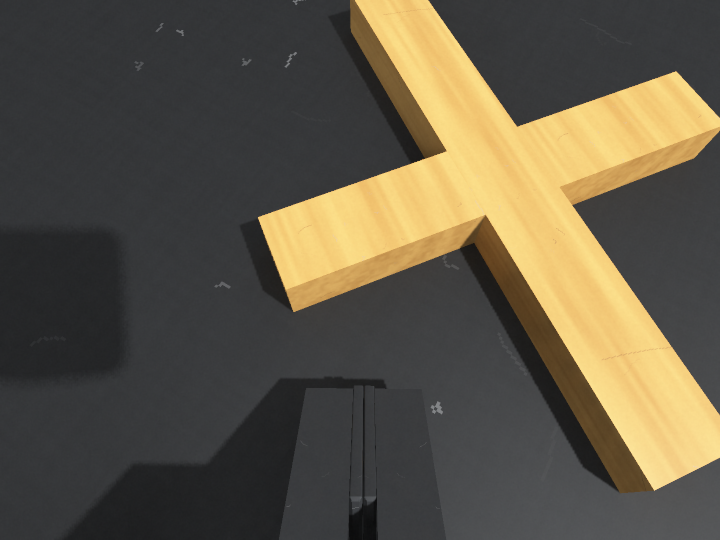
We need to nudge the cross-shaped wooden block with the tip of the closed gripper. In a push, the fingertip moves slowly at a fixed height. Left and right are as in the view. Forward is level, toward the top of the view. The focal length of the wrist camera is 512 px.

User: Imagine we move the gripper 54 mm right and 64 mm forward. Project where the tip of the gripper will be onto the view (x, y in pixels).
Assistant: (570, 161)

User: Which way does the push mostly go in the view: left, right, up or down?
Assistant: up

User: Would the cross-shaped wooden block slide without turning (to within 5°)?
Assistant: No

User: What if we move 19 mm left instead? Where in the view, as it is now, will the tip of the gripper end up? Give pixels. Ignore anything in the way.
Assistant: (274, 412)

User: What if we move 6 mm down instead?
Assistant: (363, 417)

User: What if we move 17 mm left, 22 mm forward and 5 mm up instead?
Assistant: (284, 306)

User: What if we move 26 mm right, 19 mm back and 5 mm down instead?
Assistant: (494, 513)
